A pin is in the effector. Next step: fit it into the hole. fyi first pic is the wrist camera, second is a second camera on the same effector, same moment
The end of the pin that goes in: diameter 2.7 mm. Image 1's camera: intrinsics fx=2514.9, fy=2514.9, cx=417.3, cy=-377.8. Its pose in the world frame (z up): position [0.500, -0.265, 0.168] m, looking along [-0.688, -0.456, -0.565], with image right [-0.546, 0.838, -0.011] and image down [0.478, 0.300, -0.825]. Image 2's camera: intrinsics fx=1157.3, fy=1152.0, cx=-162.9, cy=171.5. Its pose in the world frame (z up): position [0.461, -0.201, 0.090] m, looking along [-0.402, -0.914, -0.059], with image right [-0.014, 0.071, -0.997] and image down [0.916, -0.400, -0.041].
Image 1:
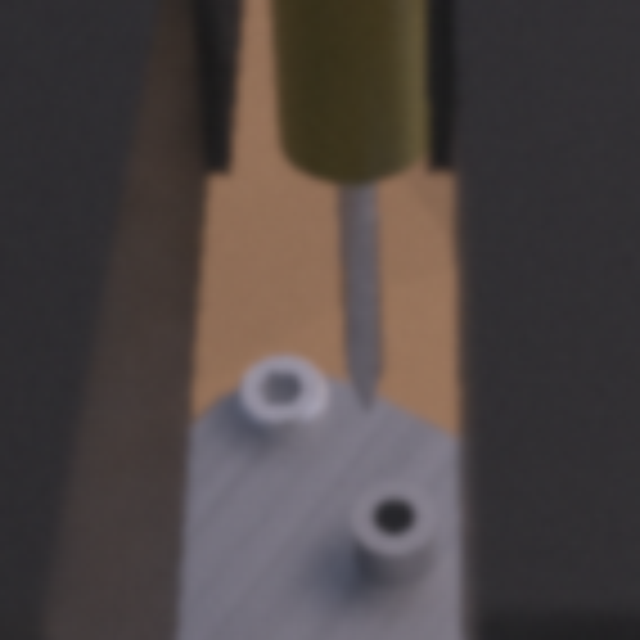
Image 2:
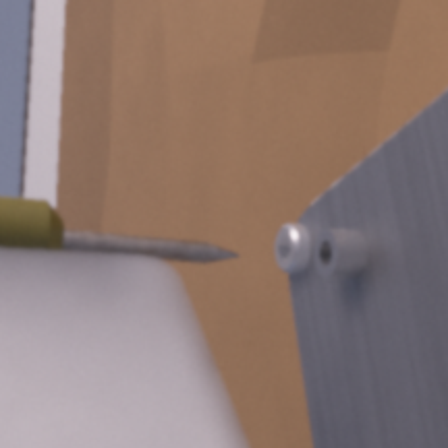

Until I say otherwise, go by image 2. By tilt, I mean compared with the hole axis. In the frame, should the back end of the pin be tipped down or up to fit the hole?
down
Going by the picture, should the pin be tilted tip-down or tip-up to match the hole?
tip-up
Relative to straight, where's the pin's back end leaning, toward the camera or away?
It's leaning away from the camera.
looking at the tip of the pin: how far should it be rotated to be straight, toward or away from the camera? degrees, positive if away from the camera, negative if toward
+5°
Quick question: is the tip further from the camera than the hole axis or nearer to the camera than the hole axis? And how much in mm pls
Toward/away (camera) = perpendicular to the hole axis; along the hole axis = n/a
further, 1.8 mm
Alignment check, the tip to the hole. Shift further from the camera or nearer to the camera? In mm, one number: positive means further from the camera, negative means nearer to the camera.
-1.8
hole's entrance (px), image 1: (394, 516)
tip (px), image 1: (367, 410)
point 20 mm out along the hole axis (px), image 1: (388, 315)
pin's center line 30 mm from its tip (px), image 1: (350, 42)
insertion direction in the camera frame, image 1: [0.01, 0.83, 0.56]
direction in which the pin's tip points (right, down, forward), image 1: [0.02, 0.88, 0.48]
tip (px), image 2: (239, 255)
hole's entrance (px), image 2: (325, 253)
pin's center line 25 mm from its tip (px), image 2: (27, 237)
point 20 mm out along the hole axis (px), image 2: (157, 246)
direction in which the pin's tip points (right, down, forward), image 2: [1.00, 0.08, -0.03]
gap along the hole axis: 9.6 mm
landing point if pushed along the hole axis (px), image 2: (318, 258)
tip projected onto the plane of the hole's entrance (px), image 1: (370, 503)
